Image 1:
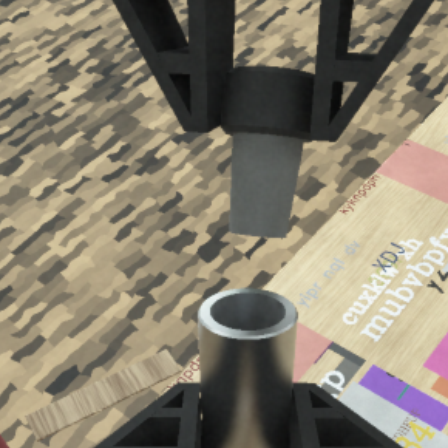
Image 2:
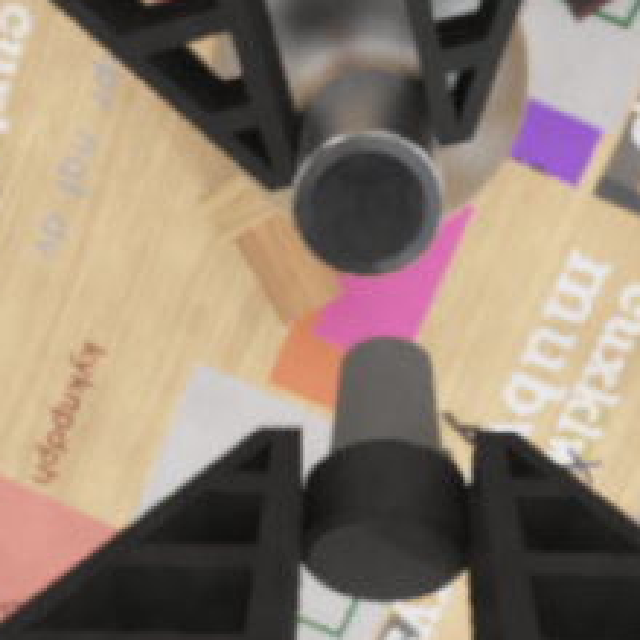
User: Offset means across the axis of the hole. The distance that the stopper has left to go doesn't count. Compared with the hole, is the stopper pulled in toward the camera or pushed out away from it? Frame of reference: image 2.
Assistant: Pushed out
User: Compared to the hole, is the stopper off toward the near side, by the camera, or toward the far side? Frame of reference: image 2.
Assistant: Toward the far side, 17.5 mm.
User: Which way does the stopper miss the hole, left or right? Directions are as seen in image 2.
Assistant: right
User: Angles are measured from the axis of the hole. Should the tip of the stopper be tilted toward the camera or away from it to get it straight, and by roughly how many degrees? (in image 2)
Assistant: Away from the camera, 19°
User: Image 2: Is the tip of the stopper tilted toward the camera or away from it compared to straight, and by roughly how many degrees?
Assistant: Toward the camera, 19°
